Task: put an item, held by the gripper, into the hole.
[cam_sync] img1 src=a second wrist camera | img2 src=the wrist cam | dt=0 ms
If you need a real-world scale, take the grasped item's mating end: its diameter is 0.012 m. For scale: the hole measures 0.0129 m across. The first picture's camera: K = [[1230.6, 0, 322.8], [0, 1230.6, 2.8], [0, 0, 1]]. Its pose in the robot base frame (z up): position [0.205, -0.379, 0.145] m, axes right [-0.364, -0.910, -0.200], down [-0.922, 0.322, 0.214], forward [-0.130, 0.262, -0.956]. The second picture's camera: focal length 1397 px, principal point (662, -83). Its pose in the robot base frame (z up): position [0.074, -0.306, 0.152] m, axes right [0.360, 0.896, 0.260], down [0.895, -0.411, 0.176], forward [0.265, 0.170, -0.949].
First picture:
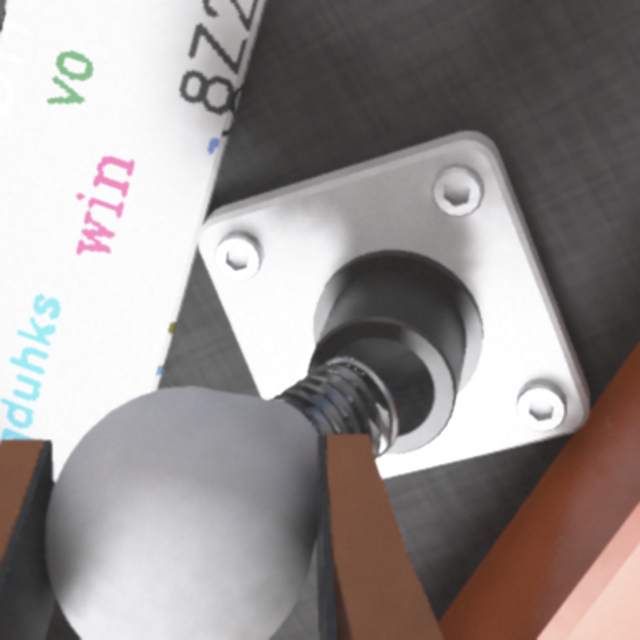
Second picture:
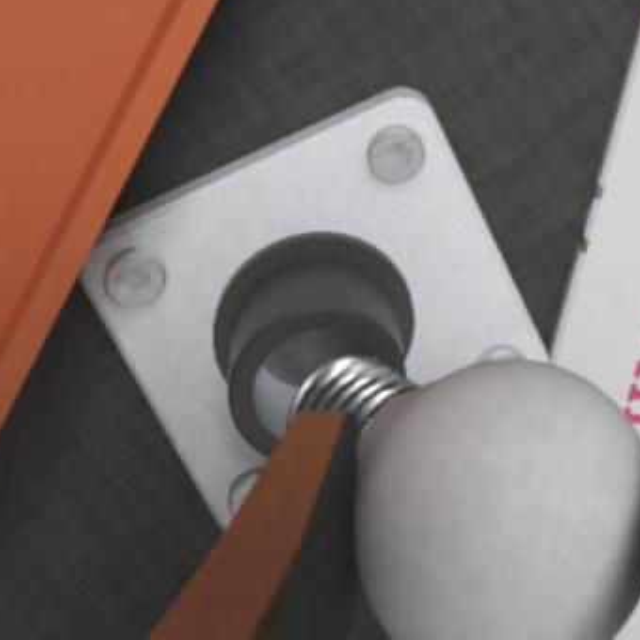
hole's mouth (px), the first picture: (380, 388)
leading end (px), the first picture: (360, 404)
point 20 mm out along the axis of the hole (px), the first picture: (349, 490)
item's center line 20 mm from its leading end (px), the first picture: (234, 490)
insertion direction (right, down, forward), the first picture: [0.20, -0.21, 0.96]
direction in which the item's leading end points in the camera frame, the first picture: [0.66, -0.20, 0.72]
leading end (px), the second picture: (336, 410)
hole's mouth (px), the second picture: (318, 388)
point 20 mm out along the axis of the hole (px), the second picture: (324, 501)
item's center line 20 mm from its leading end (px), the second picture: (457, 485)
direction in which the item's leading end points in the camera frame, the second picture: [-0.71, -0.09, 0.70]
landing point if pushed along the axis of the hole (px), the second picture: (334, 389)
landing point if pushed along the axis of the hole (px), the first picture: (367, 385)

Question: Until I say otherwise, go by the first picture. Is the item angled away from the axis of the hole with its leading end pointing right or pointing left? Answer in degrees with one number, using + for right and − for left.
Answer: 28

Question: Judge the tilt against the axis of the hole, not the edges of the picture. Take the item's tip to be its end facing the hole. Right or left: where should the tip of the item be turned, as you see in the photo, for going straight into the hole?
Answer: left

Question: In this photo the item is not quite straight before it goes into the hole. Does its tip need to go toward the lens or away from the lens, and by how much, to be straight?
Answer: Away from the lens, 11°

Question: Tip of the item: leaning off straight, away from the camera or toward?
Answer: Toward
